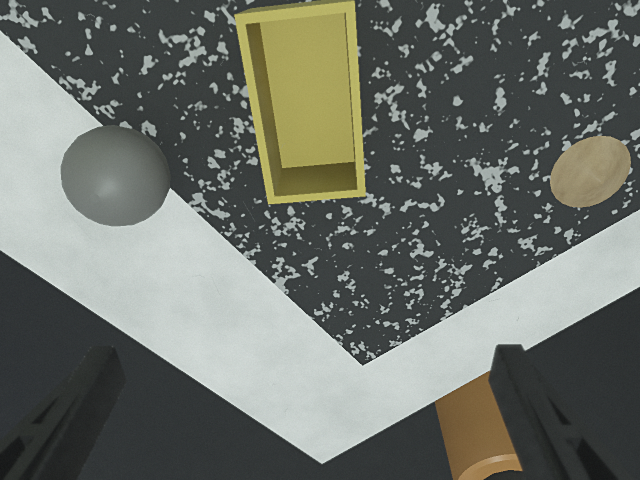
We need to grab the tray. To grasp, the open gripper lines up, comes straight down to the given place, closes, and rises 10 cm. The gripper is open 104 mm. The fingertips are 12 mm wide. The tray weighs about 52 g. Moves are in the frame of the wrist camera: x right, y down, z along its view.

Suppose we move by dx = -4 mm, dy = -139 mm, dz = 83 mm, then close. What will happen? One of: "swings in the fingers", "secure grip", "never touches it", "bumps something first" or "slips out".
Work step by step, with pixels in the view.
Open fingertips: [192, 19] and [414, 11]
Their height above the table: 23 mm
Way in: clear.
The fingers overlap it by 20 mm from their tips.
Width at the pads: 51 mm
Once gripped, the pads press on it head-on.
Weight: about 52 g
Center of mass: [309, 101], 42 mm horizontally from the middle of where it's gripped
The pads can hold that.
Answer: secure grip
